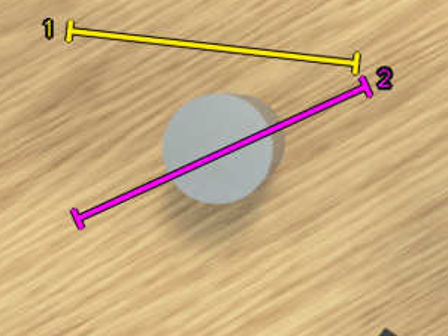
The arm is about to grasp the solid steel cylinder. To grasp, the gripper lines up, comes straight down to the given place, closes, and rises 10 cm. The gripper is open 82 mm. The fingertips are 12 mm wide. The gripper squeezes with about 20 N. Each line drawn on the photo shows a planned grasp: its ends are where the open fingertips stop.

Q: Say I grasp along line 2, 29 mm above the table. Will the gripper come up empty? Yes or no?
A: Yes
